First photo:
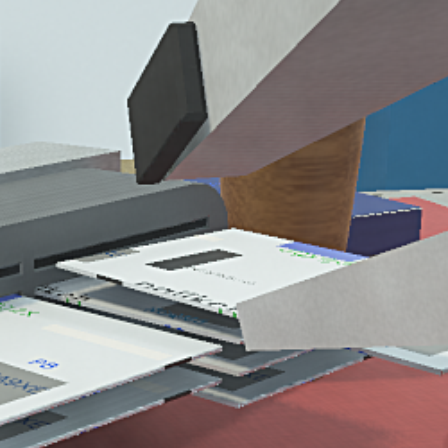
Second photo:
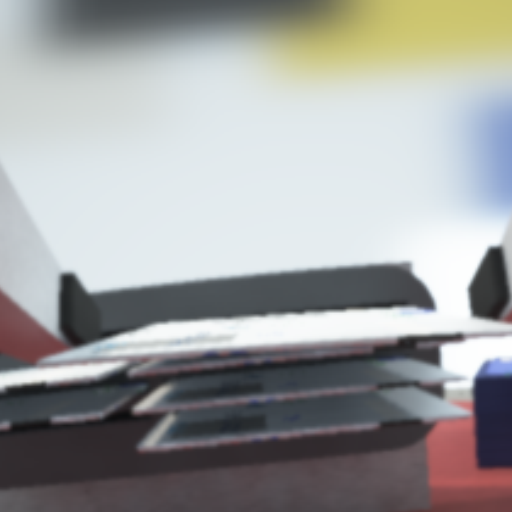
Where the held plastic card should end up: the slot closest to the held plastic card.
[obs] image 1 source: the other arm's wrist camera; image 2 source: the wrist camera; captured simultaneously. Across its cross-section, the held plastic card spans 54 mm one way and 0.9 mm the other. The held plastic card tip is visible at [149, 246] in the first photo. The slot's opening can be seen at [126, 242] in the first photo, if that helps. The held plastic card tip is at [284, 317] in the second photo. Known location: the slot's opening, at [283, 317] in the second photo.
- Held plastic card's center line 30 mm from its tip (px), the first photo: [261, 274]
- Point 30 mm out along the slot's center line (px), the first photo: [239, 263]
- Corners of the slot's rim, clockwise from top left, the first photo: [37, 260], [206, 218], [206, 226], [37, 269]
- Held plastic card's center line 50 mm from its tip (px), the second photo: [285, 328]
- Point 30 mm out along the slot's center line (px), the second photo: [289, 317]
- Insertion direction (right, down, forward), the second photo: [-0.08, -0.15, 0.99]
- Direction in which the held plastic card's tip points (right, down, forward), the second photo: [-0.04, -0.19, 0.98]
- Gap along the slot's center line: 6.4 mm
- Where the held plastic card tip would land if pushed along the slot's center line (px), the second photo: [283, 317]
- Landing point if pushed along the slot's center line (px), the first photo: [126, 242]

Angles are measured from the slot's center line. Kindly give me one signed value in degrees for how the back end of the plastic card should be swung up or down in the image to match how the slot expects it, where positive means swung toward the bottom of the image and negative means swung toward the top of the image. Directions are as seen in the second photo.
-2°

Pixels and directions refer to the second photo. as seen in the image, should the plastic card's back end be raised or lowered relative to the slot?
it should be raised.

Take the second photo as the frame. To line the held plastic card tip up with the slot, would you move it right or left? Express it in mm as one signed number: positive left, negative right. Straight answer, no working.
0.0

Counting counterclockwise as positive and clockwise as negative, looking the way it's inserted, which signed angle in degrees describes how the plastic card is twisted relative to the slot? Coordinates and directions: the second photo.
-2°

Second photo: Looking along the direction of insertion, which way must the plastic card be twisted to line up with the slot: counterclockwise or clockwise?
counterclockwise

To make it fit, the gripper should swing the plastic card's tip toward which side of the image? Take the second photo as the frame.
Left

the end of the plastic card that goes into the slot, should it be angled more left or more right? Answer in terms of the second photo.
left
